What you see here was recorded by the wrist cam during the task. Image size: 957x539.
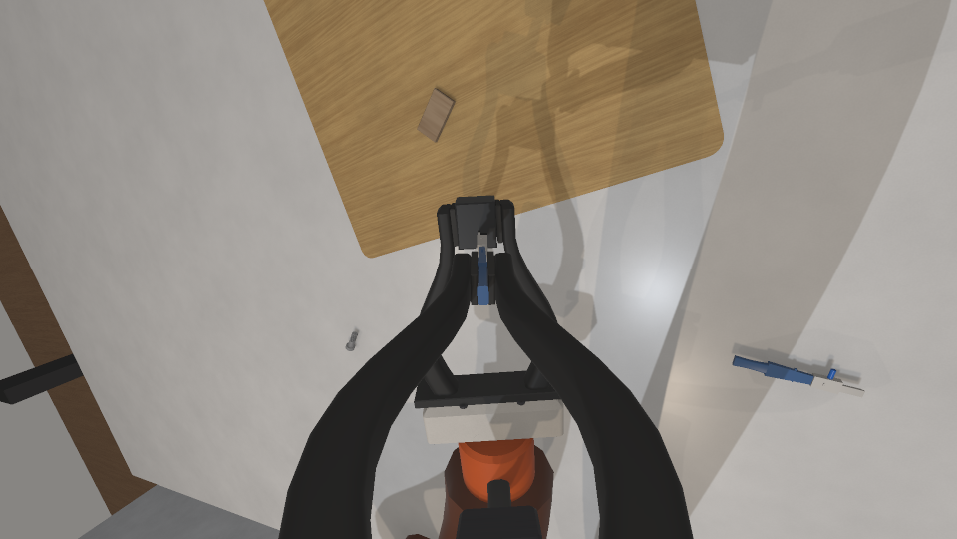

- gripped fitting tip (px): (482, 236)
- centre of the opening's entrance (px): (482, 234)
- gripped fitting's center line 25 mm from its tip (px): (482, 253)
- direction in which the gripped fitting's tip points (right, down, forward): [0.00, -0.36, 0.93]
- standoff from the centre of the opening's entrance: 2.4 mm
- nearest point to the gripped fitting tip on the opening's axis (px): (482, 236)
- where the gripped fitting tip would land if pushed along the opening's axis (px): (482, 234)
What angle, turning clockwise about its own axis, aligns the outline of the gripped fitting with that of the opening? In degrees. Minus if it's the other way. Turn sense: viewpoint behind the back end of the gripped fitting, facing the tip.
-1
